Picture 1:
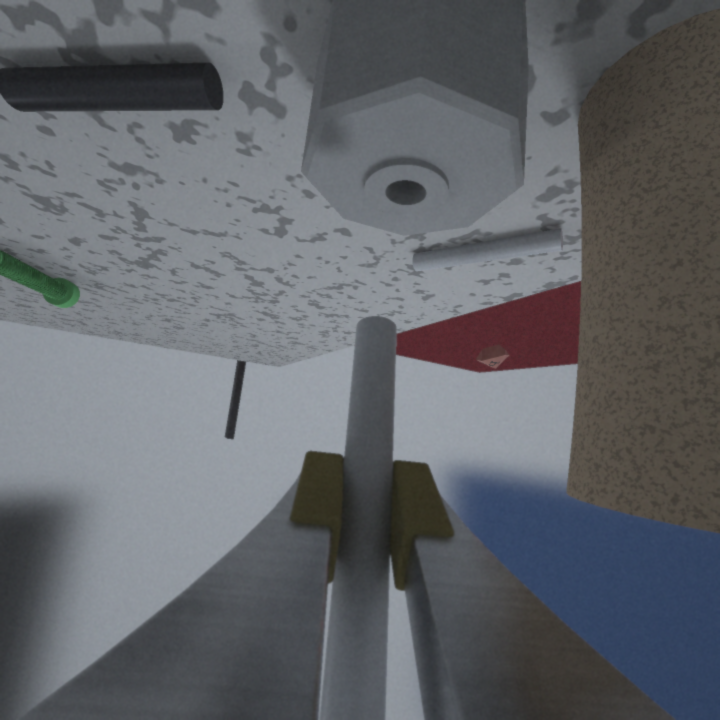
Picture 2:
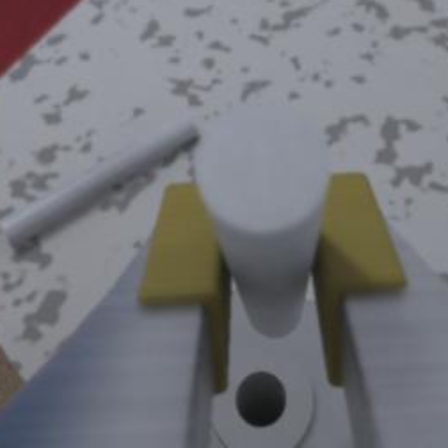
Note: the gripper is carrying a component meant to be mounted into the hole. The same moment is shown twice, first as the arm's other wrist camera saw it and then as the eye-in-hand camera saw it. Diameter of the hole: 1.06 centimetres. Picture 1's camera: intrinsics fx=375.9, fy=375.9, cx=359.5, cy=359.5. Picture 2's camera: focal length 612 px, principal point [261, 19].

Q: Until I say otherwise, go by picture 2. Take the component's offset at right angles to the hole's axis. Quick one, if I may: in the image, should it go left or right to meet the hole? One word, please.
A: left
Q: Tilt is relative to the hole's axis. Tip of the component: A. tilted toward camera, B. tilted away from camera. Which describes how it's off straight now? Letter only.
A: B
